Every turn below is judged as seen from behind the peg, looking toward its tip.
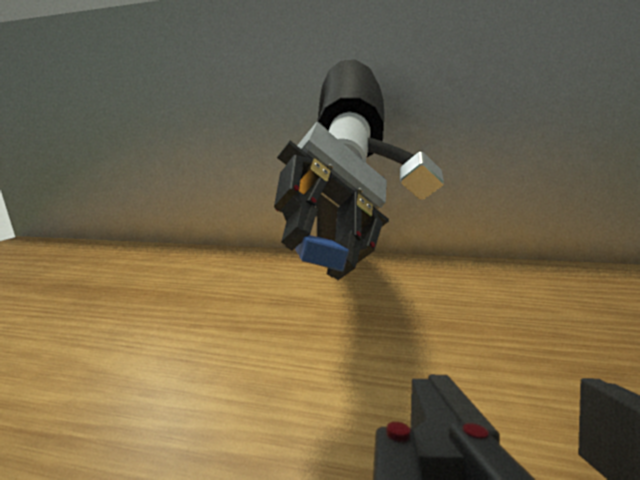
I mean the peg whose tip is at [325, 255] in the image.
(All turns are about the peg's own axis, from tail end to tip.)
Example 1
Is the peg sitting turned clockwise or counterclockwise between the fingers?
Clockwise

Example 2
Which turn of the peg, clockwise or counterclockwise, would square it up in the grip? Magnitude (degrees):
Counterclockwise, 20°
